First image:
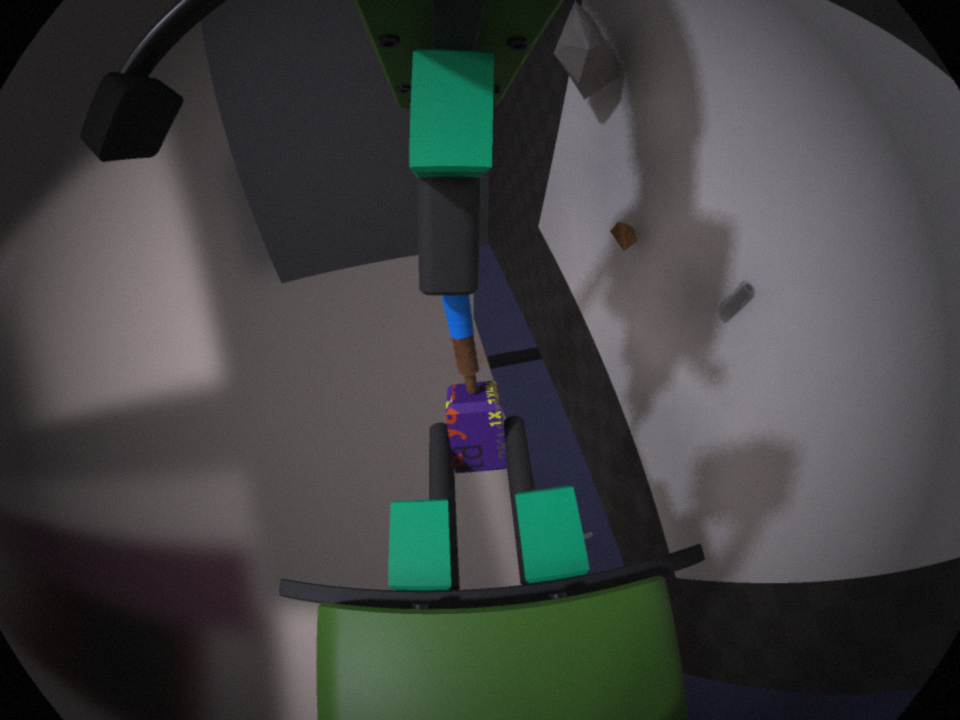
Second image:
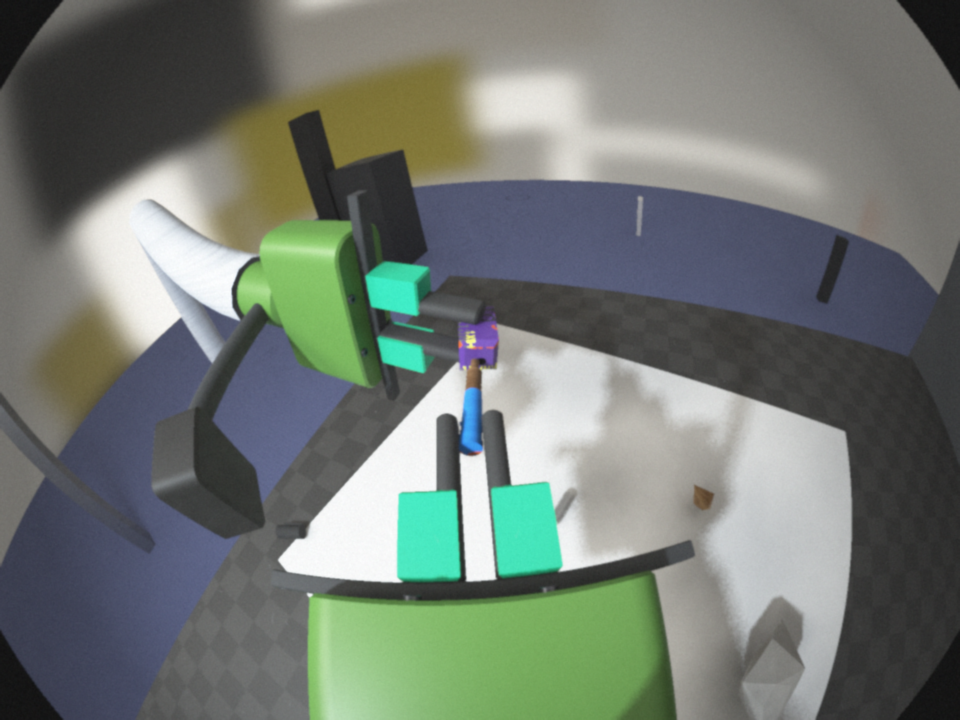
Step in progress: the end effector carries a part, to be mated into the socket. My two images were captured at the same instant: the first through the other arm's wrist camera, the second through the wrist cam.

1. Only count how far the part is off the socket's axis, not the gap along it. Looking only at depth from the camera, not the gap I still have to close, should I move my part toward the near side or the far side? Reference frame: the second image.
Toward the far side.
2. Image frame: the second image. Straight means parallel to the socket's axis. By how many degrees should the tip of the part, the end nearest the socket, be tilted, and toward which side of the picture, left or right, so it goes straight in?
5° to the left
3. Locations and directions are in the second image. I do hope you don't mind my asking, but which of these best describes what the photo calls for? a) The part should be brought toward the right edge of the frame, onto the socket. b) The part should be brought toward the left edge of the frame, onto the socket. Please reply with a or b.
a
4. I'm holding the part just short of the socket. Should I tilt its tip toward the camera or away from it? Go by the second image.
Toward the camera.
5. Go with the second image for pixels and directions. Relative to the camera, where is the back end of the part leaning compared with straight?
Toward the camera
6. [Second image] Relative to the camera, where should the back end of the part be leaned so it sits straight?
Away from the camera
